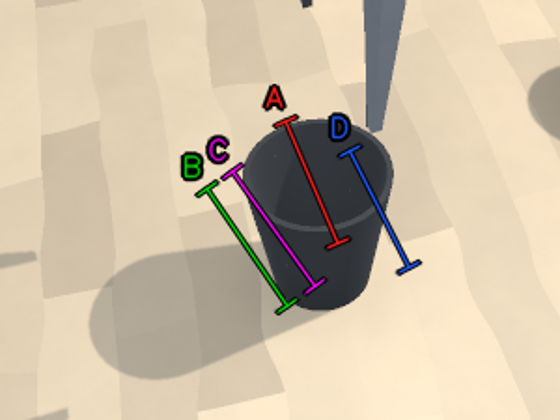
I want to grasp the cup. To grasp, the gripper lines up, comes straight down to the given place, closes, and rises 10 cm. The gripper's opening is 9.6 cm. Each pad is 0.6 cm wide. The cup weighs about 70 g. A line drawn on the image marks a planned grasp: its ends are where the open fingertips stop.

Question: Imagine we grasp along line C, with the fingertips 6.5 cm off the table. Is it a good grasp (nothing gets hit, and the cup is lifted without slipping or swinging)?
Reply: No
